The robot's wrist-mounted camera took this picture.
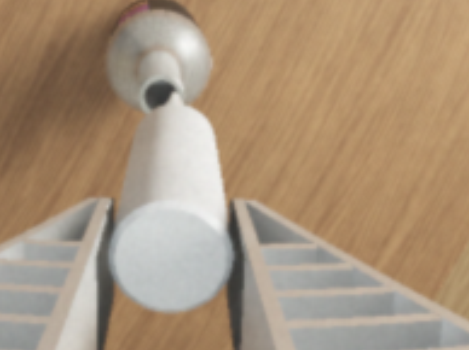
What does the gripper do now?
Tilt the grasped nozzle's tail end 2° to the right, pivoting on its tip. Move the grasped nozzle 3.3 mm to the left and 7.9 mm toward the bottom of the picture. Then slide it straight in.
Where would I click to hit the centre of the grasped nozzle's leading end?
(175, 96)
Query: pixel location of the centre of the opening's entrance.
(161, 96)
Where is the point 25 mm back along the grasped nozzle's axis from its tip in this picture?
(174, 115)
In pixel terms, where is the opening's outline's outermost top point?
(161, 80)
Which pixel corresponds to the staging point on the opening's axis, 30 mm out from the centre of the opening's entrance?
(163, 115)
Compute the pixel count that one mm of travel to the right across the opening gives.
2.9
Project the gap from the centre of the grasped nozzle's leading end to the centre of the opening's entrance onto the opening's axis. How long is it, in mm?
Unclear from nearly end-on: about 37 to 67 mm. A side view would settle it.
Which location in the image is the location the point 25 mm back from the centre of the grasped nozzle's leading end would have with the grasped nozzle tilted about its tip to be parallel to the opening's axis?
(178, 115)
